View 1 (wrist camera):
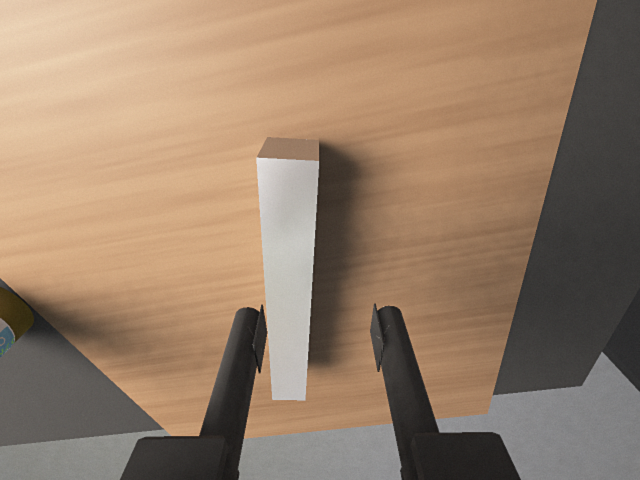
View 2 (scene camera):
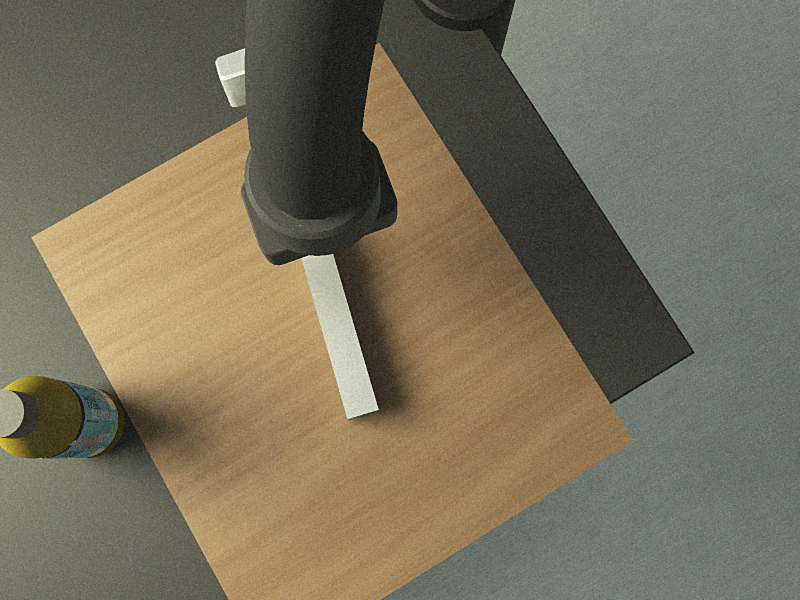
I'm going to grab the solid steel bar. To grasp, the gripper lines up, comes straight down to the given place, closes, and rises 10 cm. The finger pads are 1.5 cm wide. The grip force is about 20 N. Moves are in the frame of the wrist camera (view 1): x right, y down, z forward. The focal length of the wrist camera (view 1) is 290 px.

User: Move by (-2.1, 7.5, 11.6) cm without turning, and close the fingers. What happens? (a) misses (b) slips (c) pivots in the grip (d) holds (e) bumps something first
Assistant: c

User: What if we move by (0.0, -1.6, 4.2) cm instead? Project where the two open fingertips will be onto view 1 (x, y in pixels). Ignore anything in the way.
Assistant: (281, 264) and (357, 263)

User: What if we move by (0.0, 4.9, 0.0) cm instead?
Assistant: (265, 451) and (371, 450)
